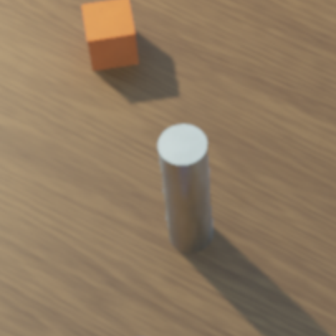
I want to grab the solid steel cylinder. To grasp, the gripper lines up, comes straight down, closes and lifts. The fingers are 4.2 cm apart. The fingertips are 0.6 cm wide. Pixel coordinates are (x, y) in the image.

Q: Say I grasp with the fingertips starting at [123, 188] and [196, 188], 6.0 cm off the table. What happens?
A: A finger hits the solid steel cylinder on the way in.
